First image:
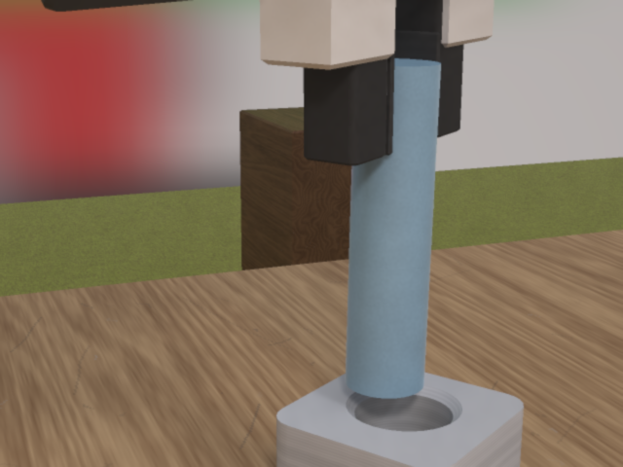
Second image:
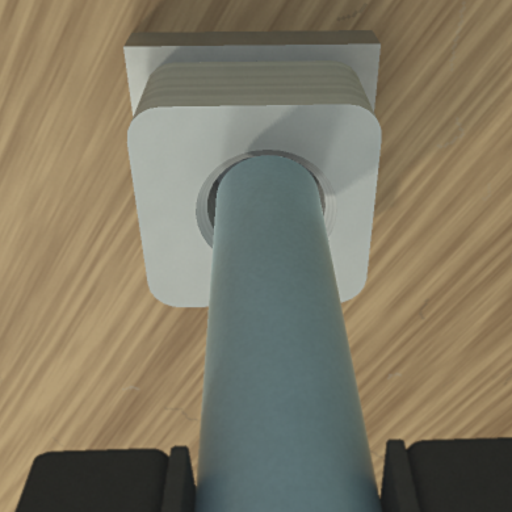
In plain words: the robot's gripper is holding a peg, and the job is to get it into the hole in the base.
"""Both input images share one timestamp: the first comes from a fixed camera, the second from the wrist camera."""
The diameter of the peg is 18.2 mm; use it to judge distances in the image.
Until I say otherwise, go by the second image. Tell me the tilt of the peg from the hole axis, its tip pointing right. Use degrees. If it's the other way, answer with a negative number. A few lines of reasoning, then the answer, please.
Tip at x=267, y=201
50 mm back along its center line: x=283, y=446
If it were straight, that would be at x=281, y=441
The difference has a component of 1.8 px right
At about 9.27 px/mm, that's 1.8 / 9.27 = 0.2 mm
Its tail end leans asin(0.2 / 50) = 0° that way
So: 0
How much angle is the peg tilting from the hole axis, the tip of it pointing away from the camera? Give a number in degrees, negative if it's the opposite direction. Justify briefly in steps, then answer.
If it were straight, the peg would be seen about 31° from end-on
It's seen about 32° from end-on
Its tail end leans 32 - 31 = 1° farther from the camera, so its tip points closer to the camera
So: -1
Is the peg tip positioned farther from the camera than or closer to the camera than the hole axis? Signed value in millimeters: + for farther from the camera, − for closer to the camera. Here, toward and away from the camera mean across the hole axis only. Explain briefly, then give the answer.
The second image: tip at x=267, y=201, hole at x=266, y=213
The first image: tip at x=384, y=382, hole at x=403, y=405
Let g be the gap along the axis, d the offset away from the second image's camera, and s the offset to the right in the second image
s ≈ 0.3 mm
In the second image it looks -2.2 mm out along the axis: 0.53 g + 0.85 d = -2.2
In the first image it looks 5.2 mm out along the axis: 0.91 g - 0.19 d + 0.36 s = 5.2
Solving: g = 4.5 mm, d = -5.4 mm
So: -5.4
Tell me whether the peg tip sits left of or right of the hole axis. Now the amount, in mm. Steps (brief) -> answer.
Tip at x=267, y=201, hole at x=266, y=213
Gap along the axis ≈ 4.4 mm
Pushed straight in, it lands at x=267, y=188
Its miss has a component of 1.7 px right
Scale that way ≈ 5.39 px/mm
Offset = 1.7 / 5.39 = 0.3 mm
So: right, 0.3 mm
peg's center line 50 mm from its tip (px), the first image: x=393, y=169
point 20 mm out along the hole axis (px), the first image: x=406, y=323
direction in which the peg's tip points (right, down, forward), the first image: [-0.02, 0.97, 0.26]
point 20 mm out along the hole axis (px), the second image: x=270, y=280
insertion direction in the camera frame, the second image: [-0.04, -0.55, 0.84]
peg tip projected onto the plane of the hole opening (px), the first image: x=384, y=399
